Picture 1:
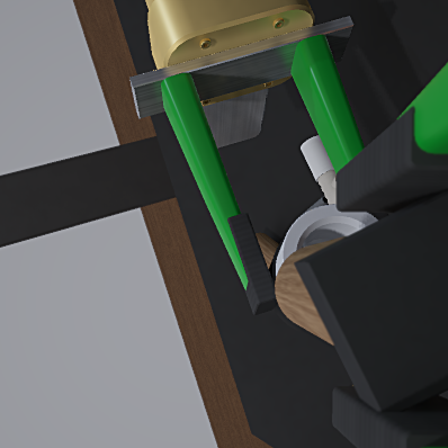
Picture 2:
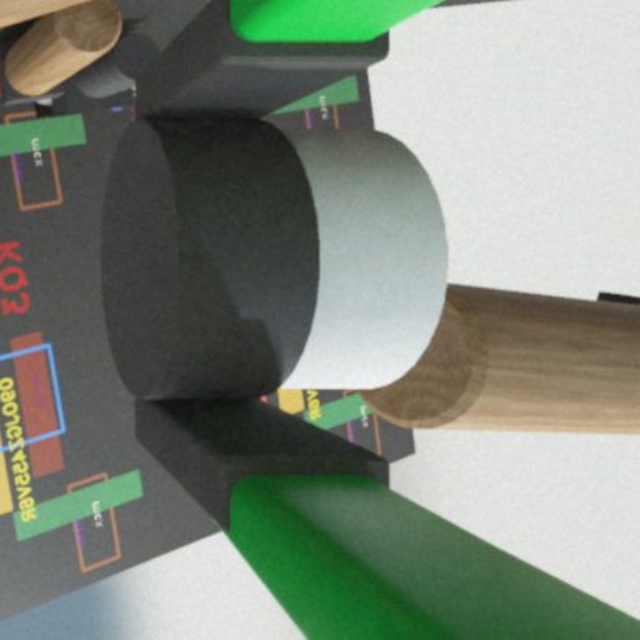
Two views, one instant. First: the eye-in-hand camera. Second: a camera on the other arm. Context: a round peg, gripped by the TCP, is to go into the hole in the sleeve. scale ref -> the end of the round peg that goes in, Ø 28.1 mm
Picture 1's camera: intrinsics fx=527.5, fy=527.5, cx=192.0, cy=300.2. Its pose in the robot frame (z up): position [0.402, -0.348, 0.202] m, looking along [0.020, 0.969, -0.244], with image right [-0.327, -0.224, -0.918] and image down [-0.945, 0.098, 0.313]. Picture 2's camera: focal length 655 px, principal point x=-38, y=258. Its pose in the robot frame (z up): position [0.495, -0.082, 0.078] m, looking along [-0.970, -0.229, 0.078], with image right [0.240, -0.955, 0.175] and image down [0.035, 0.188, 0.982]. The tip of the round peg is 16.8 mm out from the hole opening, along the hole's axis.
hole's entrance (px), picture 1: x=340, y=256
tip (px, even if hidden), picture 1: x=316, y=287
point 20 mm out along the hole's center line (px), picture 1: x=355, y=237
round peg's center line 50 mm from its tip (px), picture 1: x=359, y=292
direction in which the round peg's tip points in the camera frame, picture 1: [0.03, -0.05, 1.00]
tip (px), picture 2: x=403, y=352
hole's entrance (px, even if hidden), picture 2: x=353, y=258
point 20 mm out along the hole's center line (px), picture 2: x=470, y=258
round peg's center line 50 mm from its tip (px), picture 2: x=579, y=365
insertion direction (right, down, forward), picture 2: [-1.00, 0.00, -0.02]
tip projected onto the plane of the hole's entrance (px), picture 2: x=315, y=352
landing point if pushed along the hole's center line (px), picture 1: x=306, y=299

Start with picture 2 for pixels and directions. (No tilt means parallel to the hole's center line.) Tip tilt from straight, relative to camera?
17.1° toward the camera.

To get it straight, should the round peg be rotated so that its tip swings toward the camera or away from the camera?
Away from the camera

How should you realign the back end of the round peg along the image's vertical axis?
Tilt it up

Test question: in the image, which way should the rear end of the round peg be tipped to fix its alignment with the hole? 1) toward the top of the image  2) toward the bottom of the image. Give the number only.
1

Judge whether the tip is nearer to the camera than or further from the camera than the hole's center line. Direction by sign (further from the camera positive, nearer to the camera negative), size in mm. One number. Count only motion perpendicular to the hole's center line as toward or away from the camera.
+13.1

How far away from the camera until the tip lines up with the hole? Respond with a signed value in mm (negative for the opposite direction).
-13.1

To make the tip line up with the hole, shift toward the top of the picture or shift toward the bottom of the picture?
up

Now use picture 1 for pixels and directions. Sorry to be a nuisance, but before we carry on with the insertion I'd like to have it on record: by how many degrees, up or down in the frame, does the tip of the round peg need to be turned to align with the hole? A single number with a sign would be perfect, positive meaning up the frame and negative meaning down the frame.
-17.7°

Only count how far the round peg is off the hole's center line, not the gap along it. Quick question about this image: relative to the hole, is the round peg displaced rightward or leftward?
It's displaced leftward.

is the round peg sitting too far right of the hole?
no
